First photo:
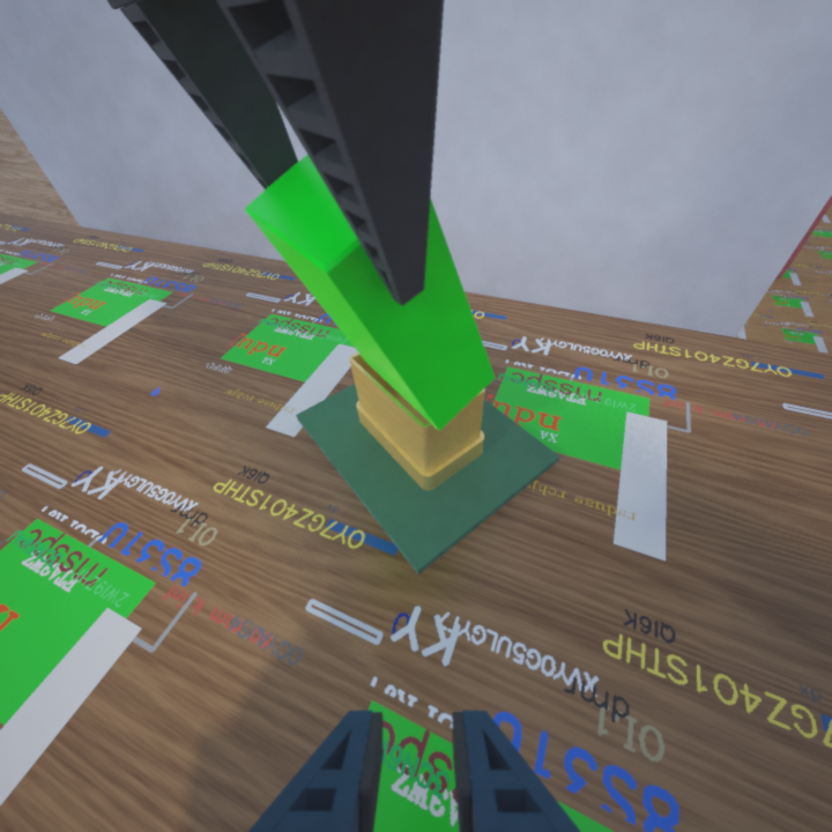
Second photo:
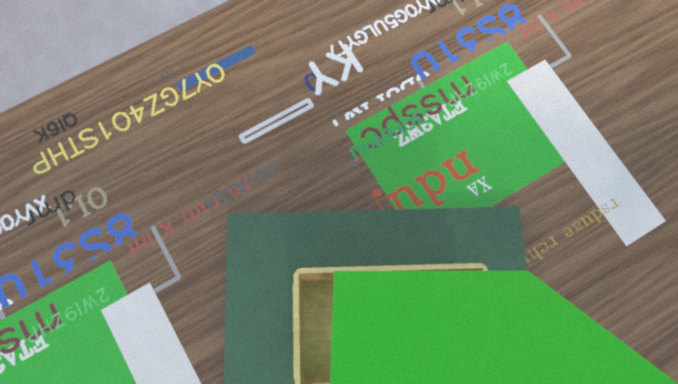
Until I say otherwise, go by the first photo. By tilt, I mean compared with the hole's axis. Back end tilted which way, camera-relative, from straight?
Toward the camera.
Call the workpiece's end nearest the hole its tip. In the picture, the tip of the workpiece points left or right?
right
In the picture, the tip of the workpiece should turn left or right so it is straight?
left
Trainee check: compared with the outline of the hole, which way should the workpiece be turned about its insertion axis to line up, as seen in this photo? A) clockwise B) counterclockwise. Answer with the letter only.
B
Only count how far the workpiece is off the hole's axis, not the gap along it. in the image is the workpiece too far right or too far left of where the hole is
too far right
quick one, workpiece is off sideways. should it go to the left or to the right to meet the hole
to the left
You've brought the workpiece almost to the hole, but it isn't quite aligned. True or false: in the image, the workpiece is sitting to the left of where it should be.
False
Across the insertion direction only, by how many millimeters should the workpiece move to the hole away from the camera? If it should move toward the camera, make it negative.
+7.4 mm
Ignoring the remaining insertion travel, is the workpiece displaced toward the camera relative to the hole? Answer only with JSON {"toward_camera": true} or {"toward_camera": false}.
{"toward_camera": true}
